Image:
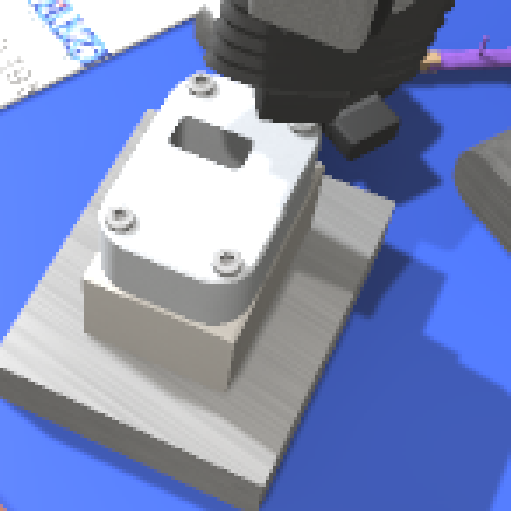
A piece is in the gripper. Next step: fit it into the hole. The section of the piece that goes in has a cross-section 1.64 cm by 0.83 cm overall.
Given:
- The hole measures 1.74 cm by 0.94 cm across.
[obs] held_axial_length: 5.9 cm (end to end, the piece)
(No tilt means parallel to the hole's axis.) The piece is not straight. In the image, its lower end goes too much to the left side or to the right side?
left
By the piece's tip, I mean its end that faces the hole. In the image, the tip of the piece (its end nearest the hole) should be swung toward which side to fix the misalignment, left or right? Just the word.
right
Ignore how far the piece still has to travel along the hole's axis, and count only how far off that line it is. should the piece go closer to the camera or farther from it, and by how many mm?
farther from the camera, 4.8 mm
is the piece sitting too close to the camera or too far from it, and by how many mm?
too close to the camera, 4.8 mm
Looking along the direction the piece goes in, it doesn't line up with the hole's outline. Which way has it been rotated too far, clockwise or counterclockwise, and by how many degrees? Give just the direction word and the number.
counterclockwise 31
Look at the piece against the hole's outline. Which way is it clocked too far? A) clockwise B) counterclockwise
B
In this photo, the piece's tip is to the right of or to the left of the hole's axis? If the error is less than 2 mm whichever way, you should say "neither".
right
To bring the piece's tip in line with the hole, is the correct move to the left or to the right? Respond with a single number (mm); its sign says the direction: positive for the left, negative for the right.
15.7
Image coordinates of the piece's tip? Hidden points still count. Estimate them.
(294, 106)
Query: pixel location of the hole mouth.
(211, 142)
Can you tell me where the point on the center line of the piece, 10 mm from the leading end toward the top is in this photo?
(308, 73)
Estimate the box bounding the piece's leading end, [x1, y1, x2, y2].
[253, 89, 335, 123]
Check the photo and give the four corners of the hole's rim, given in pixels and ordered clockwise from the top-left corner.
(183, 113), (257, 141), (239, 172), (165, 143)
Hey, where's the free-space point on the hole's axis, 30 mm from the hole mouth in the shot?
(222, 46)
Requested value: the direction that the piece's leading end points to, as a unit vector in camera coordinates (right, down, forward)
[-0.12, 0.50, 0.86]
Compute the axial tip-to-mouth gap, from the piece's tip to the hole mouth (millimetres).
20.9
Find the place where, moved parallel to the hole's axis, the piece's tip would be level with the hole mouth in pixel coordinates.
(282, 170)
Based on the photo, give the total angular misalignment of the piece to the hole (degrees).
8
